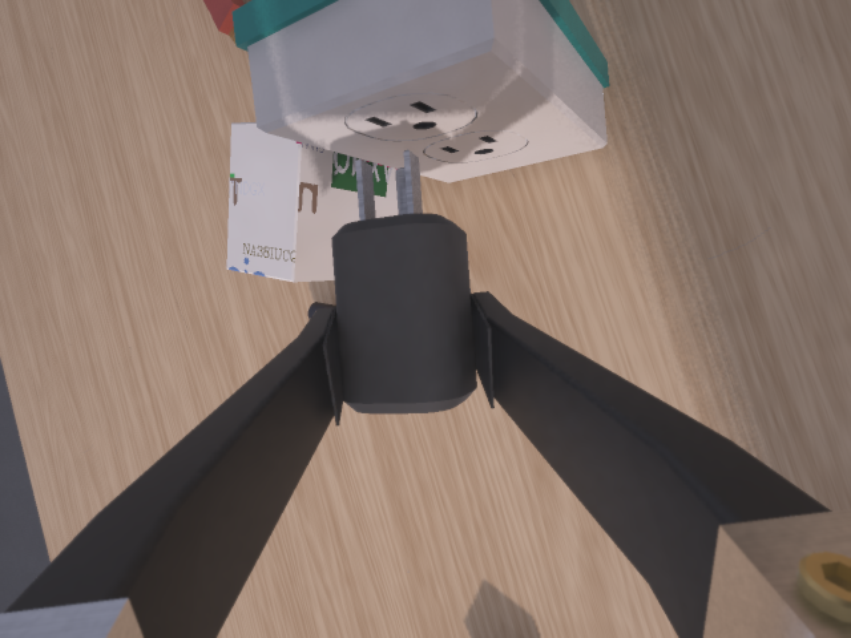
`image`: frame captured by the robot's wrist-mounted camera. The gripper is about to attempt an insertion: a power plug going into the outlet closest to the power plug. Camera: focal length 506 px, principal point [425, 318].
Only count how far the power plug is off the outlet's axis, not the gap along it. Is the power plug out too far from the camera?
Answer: Yes
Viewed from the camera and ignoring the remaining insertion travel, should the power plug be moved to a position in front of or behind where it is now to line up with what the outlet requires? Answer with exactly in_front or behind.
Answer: in_front
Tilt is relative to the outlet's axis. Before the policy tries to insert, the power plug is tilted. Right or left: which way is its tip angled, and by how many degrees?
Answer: Right, 1.8 degrees
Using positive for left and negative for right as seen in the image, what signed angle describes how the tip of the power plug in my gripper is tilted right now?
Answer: -1.8°
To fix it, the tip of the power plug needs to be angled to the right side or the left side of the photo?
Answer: It needs to be angled to the left side.
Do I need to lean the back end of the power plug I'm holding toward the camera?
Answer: No.
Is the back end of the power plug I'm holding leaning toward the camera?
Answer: Yes.
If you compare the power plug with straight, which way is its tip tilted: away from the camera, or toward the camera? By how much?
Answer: Away from the camera, 3.1 degrees
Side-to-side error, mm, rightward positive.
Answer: -5 mm
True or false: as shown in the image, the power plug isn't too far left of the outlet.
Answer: False
